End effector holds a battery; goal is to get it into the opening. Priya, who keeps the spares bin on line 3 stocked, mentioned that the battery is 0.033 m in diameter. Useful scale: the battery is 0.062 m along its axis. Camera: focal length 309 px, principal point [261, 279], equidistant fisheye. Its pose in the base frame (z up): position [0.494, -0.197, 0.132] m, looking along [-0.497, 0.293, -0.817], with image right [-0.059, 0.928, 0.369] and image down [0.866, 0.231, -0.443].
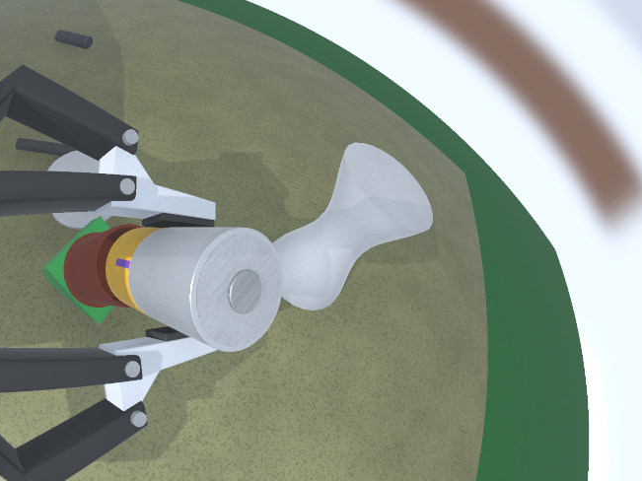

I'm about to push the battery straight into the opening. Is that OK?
No. Tilt the battery's tail end 8° toward the top of the picture and 6° further from the camera, pivoting on its tip. Move the battery 1.4 mm toward the top of the picture and 0.8 mm nearer to the camera. Then slide it straight in.

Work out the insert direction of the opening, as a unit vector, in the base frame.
[-0.24, -0.55, -0.80]

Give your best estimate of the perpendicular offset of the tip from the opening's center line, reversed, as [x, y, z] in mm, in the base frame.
[-0.7, -1.1, 0.9]
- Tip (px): [142, 267]
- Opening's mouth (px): [131, 265]
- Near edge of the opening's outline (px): [96, 269]
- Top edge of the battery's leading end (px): [141, 227]
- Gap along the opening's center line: 7.7 mm
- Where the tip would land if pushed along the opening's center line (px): [133, 268]
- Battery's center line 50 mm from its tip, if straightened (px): [228, 259]
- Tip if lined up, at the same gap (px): [140, 264]
